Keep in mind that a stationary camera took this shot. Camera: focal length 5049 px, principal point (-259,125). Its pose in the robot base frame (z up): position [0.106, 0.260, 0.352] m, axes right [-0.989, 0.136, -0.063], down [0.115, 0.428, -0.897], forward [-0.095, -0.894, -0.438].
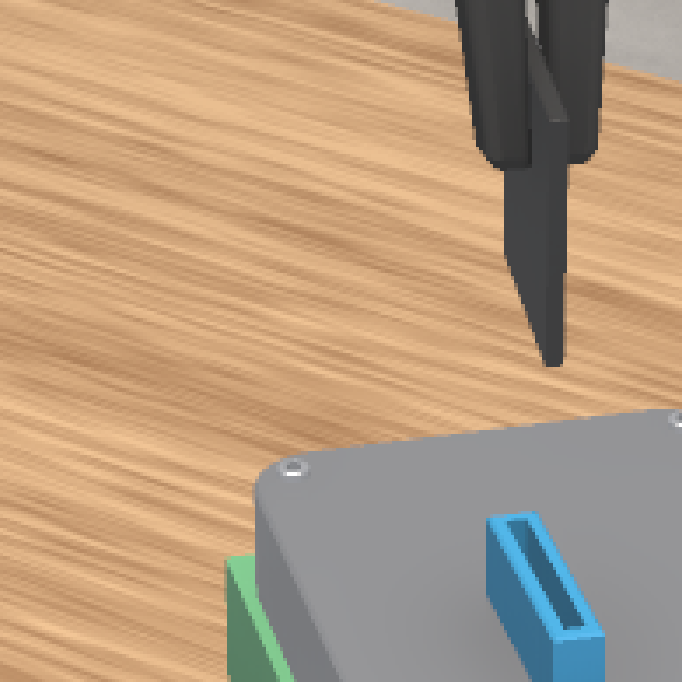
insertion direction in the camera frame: [0.06, 0.90, 0.44]
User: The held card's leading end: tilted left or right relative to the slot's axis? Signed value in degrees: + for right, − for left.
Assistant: 0
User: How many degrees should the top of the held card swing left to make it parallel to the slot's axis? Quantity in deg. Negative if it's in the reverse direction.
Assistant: 0
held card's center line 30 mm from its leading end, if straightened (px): (534,70)
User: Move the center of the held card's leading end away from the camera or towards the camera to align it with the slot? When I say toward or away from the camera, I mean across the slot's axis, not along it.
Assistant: towards
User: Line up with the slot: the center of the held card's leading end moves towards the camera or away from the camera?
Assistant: towards
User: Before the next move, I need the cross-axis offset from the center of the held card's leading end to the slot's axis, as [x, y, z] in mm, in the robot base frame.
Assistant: [-0.3, 4.6, 0.0]
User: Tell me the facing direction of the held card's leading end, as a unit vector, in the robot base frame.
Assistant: [-0.01, -0.08, -1.00]
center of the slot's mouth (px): (545,572)
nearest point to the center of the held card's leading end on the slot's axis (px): (547,328)
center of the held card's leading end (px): (532,309)
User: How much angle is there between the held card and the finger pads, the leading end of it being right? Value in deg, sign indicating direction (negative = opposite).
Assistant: 0
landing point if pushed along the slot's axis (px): (531,552)
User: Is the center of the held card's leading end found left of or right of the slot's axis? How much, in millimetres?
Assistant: left, 1.6 mm
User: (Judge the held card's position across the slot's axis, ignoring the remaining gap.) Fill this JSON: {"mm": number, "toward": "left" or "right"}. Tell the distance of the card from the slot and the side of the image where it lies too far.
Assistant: {"mm": 1.6, "toward": "left"}
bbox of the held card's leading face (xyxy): [503, 252, 563, 368]
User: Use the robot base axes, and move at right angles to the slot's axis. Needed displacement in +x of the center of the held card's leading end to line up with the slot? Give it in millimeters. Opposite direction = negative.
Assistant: -0.3
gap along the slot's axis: 31.9 mm
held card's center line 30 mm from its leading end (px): (536,80)
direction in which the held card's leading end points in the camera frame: [0.07, 0.86, 0.51]
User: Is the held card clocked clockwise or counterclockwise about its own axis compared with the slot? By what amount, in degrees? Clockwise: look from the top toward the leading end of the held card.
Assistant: clockwise, 5°
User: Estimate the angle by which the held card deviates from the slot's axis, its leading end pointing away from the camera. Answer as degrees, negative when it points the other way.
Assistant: +5
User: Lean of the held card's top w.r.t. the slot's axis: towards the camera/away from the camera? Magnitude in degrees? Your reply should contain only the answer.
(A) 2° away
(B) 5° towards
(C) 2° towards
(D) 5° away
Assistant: B
